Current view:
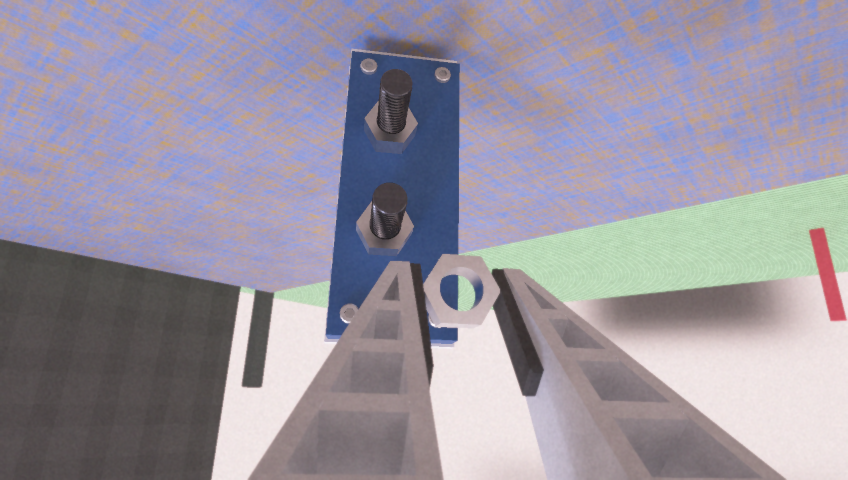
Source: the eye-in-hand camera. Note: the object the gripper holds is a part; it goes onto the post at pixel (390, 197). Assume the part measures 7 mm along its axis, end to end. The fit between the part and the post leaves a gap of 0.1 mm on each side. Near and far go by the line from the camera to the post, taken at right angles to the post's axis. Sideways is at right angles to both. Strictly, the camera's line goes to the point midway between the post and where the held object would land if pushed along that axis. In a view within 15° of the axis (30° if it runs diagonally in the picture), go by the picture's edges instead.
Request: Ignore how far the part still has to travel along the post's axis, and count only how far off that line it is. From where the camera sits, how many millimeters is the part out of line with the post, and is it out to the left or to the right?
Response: 20 mm, to the right
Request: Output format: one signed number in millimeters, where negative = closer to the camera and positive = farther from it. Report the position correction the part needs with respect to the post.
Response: 16
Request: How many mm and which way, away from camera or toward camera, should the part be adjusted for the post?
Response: 16 mm away from the camera.
